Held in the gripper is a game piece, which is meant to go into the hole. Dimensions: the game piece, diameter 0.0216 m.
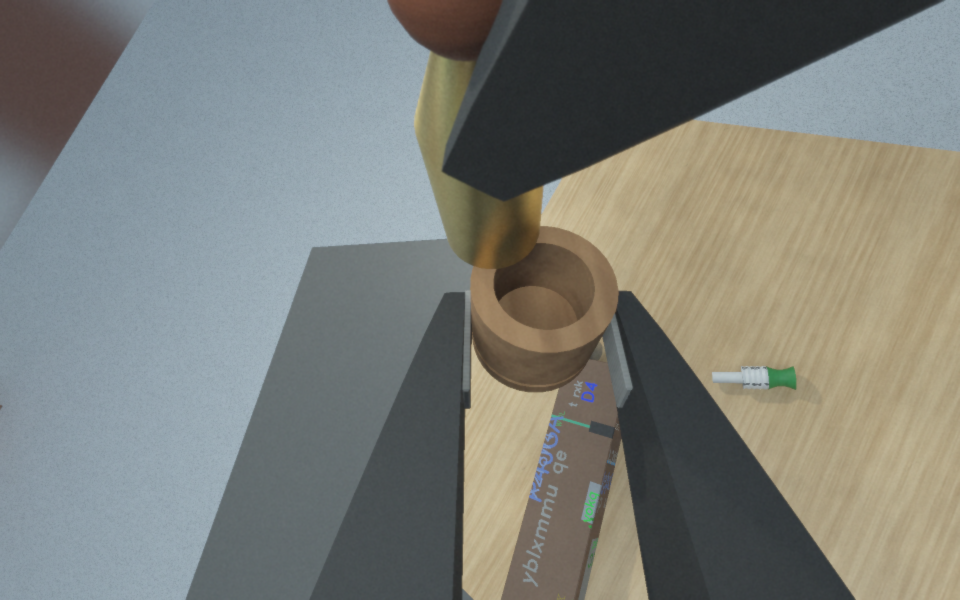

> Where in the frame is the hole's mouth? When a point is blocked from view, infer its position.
(544, 284)

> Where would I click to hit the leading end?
(492, 227)

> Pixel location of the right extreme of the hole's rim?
(594, 290)

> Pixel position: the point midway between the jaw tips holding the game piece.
(478, 113)

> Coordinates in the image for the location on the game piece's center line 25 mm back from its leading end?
(485, 155)

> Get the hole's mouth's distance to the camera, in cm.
9.9 cm

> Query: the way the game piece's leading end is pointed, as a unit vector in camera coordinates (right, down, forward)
[0.07, 0.37, 0.93]

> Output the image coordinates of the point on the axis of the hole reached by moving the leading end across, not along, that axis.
(545, 276)

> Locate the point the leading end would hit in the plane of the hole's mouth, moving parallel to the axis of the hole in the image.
(492, 235)

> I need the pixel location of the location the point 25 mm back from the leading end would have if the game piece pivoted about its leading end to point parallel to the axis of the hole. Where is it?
(496, 140)

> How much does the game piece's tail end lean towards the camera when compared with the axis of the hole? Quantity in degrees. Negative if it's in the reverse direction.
+8

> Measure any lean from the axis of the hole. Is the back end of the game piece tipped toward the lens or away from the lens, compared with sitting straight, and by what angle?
Toward the lens, 8°

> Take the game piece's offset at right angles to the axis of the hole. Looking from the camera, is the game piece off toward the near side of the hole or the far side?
Far side

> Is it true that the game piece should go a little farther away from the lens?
No

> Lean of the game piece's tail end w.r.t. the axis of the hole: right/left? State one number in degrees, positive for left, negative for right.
+3

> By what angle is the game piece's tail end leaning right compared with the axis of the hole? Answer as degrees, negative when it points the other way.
-3

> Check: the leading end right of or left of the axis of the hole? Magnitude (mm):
13.0 mm left

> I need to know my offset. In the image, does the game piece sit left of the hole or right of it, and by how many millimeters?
Left of it, 13.0 mm
